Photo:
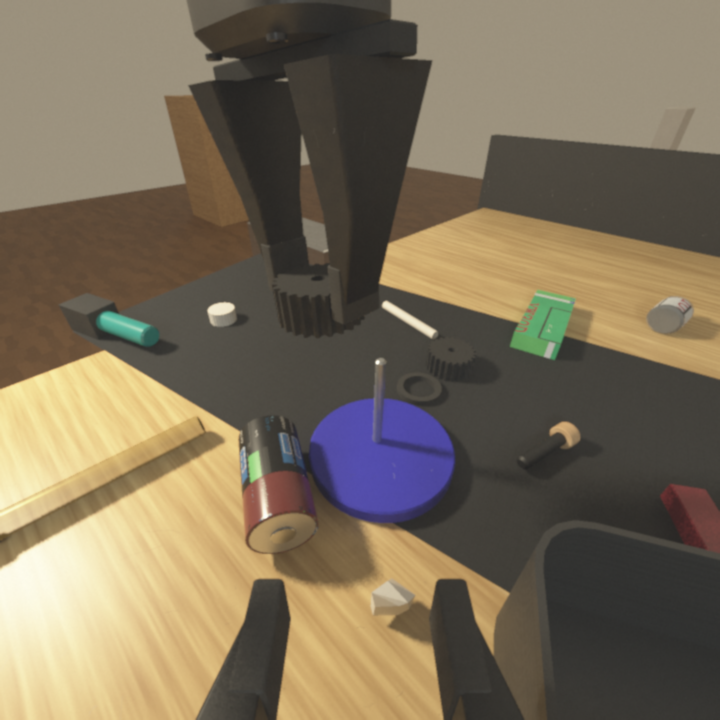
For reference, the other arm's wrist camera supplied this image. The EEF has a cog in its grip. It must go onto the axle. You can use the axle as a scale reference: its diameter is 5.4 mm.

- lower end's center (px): [322, 316]
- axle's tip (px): [381, 359]
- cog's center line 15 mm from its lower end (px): [318, 283]
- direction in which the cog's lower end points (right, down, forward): [0.05, 0.83, 0.55]
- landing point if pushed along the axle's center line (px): [325, 375]
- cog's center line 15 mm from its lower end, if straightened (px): [320, 283]
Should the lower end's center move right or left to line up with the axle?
right
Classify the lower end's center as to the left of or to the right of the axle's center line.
left
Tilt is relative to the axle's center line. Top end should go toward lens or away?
toward
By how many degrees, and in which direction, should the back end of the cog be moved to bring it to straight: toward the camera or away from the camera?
3°, toward the camera
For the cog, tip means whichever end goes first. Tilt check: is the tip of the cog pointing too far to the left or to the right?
right
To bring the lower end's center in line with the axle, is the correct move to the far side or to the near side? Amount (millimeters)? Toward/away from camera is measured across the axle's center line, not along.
far side, 12.4 mm
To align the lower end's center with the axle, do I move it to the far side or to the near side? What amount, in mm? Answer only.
far side, 12.4 mm
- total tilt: 4°
